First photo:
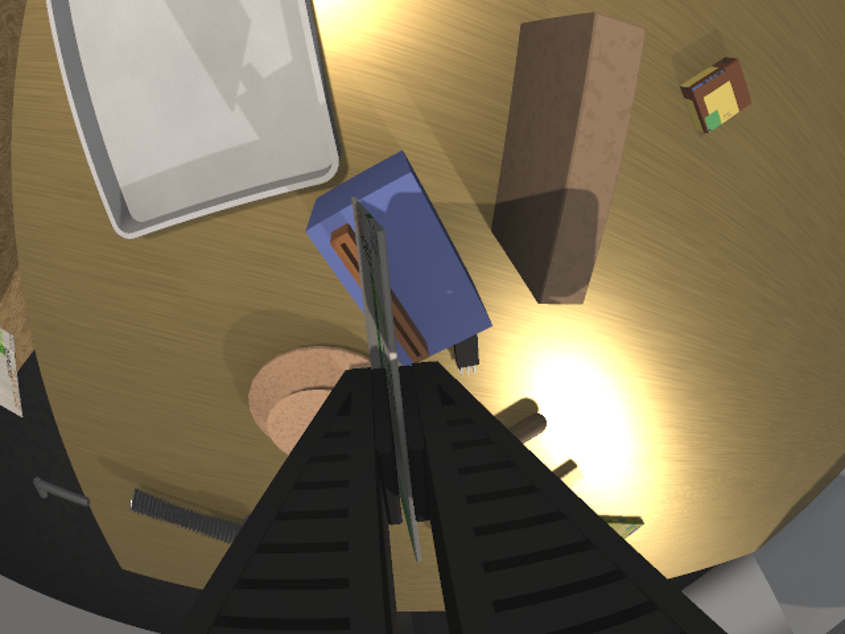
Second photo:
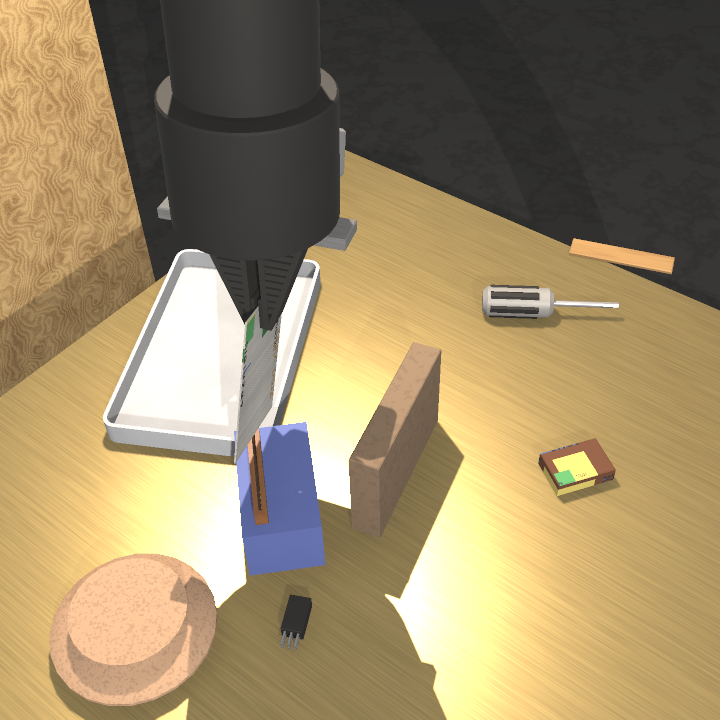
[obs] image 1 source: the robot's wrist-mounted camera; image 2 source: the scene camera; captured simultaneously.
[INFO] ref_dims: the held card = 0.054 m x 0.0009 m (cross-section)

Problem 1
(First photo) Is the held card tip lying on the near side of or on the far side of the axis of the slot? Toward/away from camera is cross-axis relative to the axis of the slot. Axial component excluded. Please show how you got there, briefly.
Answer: The first photo: tip at (361, 281), slot at (383, 304)
The second photo: tip at (253, 434), slot at (256, 468)
Let g be the gap along the axis, d the offset away from the first photo's camera, and s the offset to the right in the first photo
s ≈ -7.0 mm
In the first photo it looks -7.9 mm out along the axis: 0.53 g + 0.85 d + 0.04 s = -7.9
In the second photo it looks 18.3 mm out along the axis: 0.62 g - 0.67 d - 0.41 s = 18.3
Solving: g = 9.1 mm, d = -14.6 mm
Final answer: near side
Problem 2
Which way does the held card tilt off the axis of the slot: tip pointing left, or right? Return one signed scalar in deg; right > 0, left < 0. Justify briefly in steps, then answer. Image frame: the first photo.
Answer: Tip at (361, 281)
50 mm back along its center line: (376, 339)
If it were straight, that would be at (362, 391)
The difference has a component of 17.2 px right
At about 4.64 px/mm, that's 17.2 / 4.64 = 3.7 mm
Its back end leans asin(3.7 / 50) = 4° that way, so its tip points left
Final answer: -4
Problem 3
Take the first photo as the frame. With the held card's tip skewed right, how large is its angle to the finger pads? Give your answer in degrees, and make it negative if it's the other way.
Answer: -5
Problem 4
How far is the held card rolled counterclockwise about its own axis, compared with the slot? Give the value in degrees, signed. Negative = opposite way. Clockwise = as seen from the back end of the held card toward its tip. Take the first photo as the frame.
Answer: -25
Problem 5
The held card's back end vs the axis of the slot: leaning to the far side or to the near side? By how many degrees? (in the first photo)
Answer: 15 degrees to the near side
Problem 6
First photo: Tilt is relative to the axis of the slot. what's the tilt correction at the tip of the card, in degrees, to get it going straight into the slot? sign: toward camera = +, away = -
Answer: +15°
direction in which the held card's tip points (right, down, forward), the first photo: [-0.21, -0.31, 0.93]
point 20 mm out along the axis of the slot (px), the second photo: (252, 444)
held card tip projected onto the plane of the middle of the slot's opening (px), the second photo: (255, 444)
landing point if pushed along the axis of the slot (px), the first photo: (362, 268)
